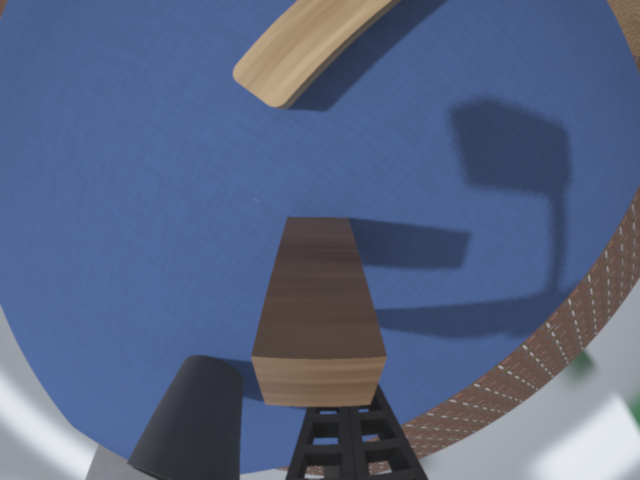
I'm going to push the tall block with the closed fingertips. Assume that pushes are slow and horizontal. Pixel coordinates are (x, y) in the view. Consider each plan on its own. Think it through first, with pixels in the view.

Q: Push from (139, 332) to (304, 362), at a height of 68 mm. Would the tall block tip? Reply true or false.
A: Center of mass: (317, 288)
The push is 68 mm up, and the edge of the base is 14 mm past the center of mass.
Tipping takes table friction over about 0.2, and most tables have more.
Answer: true

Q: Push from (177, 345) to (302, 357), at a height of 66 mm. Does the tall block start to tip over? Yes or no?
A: Center of mass: (317, 288)
The push is 66 mm up, and the edge of the base is 13 mm past the center of mass.
Tipping takes table friction over about 0.2, and most tables have more.
Answer: Yes
